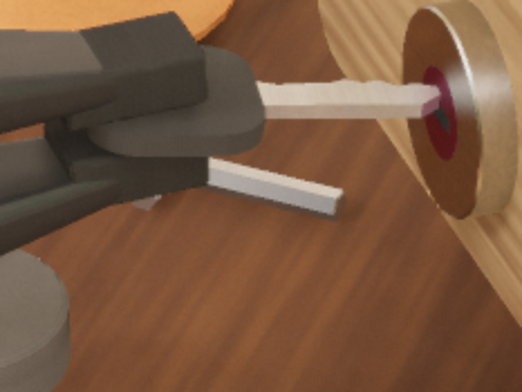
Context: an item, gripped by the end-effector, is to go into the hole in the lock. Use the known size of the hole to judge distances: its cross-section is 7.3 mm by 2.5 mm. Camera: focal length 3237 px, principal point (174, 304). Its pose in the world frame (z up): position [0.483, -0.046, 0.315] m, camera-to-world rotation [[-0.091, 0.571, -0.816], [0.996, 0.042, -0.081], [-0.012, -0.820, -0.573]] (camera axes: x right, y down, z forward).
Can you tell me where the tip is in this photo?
(437, 97)

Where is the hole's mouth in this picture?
(439, 113)

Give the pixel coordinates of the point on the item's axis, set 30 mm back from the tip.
(216, 99)

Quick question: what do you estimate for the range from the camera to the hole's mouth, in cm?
43.5 cm

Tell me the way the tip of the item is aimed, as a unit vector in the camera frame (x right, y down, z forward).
[0.98, -0.02, 0.17]

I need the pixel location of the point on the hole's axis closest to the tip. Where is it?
(436, 113)

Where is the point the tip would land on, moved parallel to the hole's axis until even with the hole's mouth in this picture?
(440, 96)

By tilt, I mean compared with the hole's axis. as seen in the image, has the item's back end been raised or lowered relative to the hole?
it's been raised.

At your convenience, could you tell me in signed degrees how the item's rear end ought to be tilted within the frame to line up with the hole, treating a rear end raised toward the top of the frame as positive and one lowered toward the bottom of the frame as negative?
-9°

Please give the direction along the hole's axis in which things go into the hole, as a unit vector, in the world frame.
[-0.38, 0.92, 0.00]

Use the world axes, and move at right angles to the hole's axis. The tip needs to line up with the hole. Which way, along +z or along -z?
-z

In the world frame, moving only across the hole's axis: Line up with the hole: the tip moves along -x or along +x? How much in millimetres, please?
-x, 0.2 mm

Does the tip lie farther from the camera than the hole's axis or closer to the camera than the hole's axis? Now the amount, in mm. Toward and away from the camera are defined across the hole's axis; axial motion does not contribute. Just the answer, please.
closer, 1.6 mm

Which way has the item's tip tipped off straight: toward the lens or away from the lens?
Toward the lens, by 4°.

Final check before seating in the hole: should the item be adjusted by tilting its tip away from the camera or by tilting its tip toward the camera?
It should be adjusted by tilting its tip 4° away from the camera.

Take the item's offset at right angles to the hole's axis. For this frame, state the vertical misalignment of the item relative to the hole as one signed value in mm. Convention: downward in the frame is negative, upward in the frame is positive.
+2.1 mm

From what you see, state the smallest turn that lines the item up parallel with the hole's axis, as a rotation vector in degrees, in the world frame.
[5, 2, 9]
